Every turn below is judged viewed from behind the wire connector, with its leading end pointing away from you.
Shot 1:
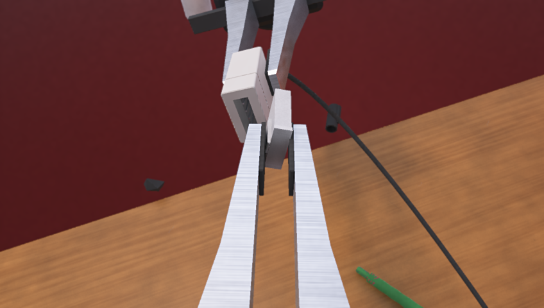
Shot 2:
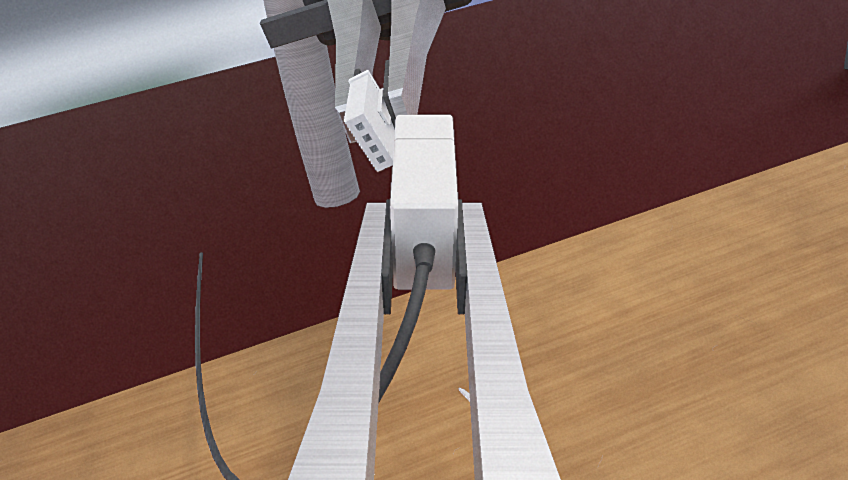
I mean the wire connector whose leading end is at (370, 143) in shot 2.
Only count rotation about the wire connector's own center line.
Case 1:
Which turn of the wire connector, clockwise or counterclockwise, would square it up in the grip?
Counterclockwise

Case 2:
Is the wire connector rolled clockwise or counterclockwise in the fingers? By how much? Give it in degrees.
11° clockwise
